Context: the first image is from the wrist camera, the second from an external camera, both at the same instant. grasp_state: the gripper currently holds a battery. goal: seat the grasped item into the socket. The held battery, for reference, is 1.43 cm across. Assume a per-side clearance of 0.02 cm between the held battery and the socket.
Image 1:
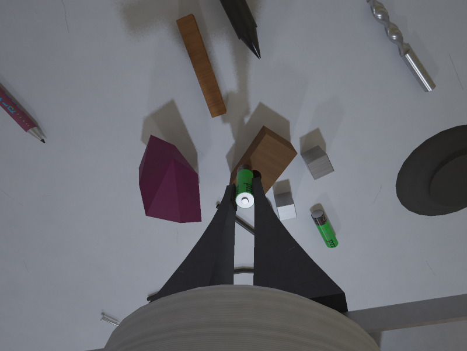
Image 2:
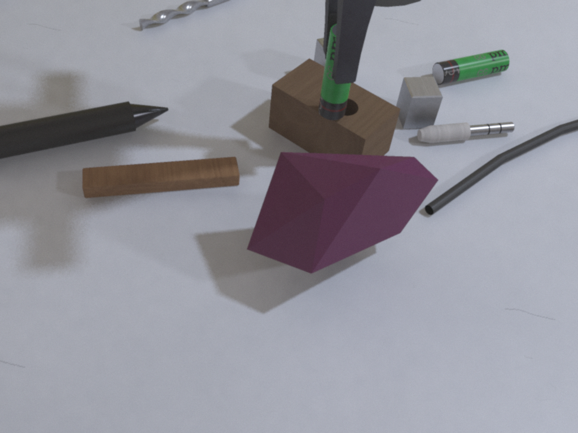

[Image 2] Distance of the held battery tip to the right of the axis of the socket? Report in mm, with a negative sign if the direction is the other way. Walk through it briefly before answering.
Tip at (331, 111), socket at (344, 106)
Gap along the axis ≈ 2.1 mm
Pushed straight in, it lands at (331, 114)
Its miss has a component of 12.3 px to the left
Scale that way ≈ 1.87 px/mm
Offset = 12.3 / 1.87 = 6.6 mm
Answer: -6.6

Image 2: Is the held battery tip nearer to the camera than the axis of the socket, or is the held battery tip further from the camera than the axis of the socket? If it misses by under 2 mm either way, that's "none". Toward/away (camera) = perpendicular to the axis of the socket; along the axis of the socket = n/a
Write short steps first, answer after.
Image 2: tip at (331, 111), socket at (344, 106)
Image 1: tip at (244, 171), socket at (253, 176)
Let g be the gap along the axis, d the offset away from image 2's camera, and s the offset to the right in image 2
s ≈ -6.6 mm
In image 2 it looks -3.8 mm out along the axis: 0.77 g + 0.64 d + 0.01 s = -3.8
In image 1 it looks -7.4 mm across the axis (right is positive): 0.99 d - 0.14 s = -7.4
Solving: g = 2.1 mm, d = -8.4 mm
Answer: nearer
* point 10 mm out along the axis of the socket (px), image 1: (254, 181)
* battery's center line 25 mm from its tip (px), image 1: (245, 183)
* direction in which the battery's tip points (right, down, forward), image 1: [0.05, -0.44, 0.90]
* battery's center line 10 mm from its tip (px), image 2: (334, 96)
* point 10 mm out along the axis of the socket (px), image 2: (347, 92)
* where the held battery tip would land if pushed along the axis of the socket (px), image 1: (244, 170)
